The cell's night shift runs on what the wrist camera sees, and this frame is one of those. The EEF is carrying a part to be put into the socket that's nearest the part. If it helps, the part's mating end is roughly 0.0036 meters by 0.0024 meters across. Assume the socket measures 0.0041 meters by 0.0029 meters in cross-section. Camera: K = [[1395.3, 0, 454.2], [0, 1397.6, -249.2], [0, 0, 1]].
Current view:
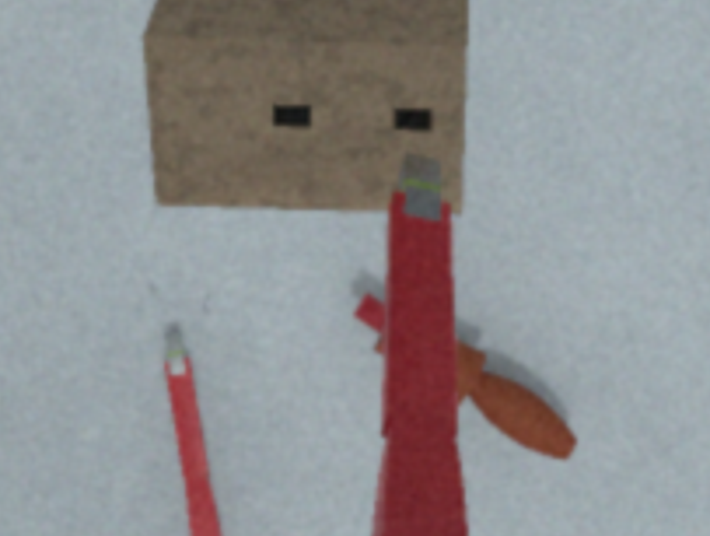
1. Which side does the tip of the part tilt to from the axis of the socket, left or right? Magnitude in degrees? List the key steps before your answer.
Tip at (419, 165)
30 mm back along its center line: (419, 404)
If it were straight, that would be at (405, 415)
The difference has a component of 13.5 px right
At about 12.49 px/mm, that's 13.5 / 12.49 = 1.1 mm
Its rear end leans asin(1.1 / 30) = 2° that way, so its tip points left
=> left, 2°
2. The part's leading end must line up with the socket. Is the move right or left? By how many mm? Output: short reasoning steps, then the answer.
Tip at (419, 165), socket at (412, 119)
Gap along the axis ≈ 6.7 mm
Pushed straight in, it lands at (422, 121)
Its miss has a component of 10.4 px right
Scale that way ≈ 9.59 px/mm
Offset = 10.4 / 9.59 = 1.1 mm
=> left, 1.1 mm
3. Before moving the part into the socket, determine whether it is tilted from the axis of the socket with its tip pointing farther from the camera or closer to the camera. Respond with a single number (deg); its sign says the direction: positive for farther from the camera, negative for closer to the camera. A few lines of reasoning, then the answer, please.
Tip at (419, 165)
30 mm back along its center line: (419, 404)
If it were straight, that would be at (405, 415)
The difference has a component of 11.7 px closer to the camera
At about 9.14 px/mm, that's 11.7 / 9.14 = 1.3 mm
Its rear end leans asin(1.3 / 30) = 2° that way, so its tip points farther from the camera
=> 2
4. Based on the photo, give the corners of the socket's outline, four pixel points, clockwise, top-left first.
(392, 107), (431, 108), (431, 131), (392, 130)
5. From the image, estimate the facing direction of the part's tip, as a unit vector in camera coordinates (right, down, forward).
[-0.02, -0.36, 0.93]
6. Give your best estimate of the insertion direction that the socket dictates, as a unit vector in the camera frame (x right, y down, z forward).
[0.02, -0.40, 0.92]
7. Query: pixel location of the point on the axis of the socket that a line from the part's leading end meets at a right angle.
(409, 162)
